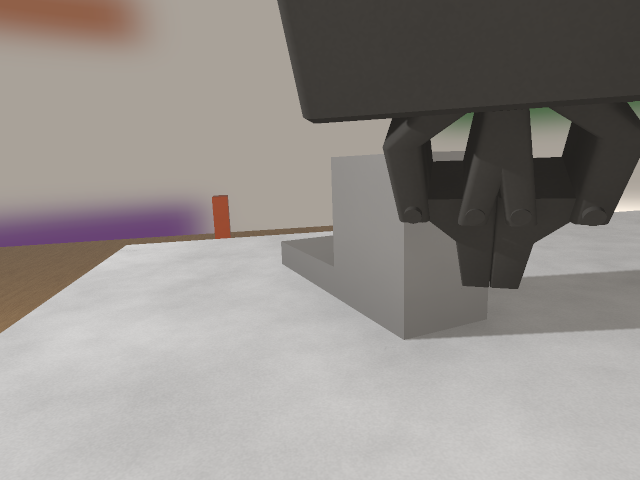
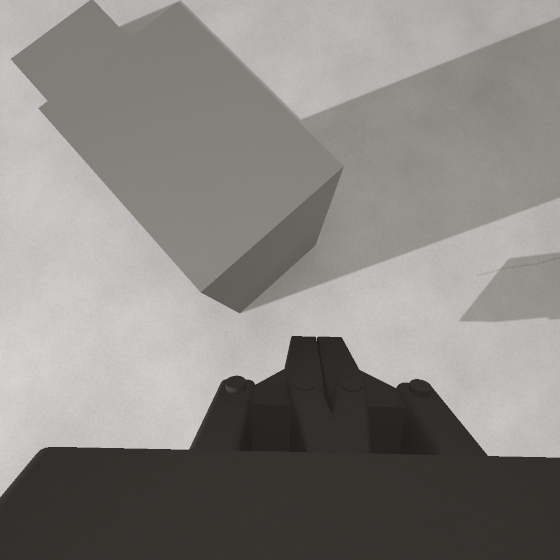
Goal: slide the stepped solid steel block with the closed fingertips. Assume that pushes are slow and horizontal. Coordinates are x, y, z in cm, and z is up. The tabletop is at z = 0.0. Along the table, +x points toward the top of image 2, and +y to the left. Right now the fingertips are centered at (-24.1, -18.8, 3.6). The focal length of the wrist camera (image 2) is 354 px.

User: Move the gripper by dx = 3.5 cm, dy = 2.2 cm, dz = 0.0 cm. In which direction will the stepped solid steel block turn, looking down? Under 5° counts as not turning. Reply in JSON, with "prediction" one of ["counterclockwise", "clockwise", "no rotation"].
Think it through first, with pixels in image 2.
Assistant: The push goes from (315, 365) to (245, 253).
In image 2, it goes mostly up.
The center of mass is at (188, 169). Projected to the push's height, it's at (183, 160).
The push's line passes through the center of mass.
Pushing up, through the center of mass, slides it with almost no turn.
Answer: {"prediction": "no rotation"}

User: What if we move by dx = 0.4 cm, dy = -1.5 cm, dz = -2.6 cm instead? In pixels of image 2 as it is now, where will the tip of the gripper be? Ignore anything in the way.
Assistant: (347, 348)

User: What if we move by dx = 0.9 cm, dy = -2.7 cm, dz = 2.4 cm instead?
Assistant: (436, 335)

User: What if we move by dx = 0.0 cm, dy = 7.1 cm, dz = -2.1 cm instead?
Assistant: (114, 360)
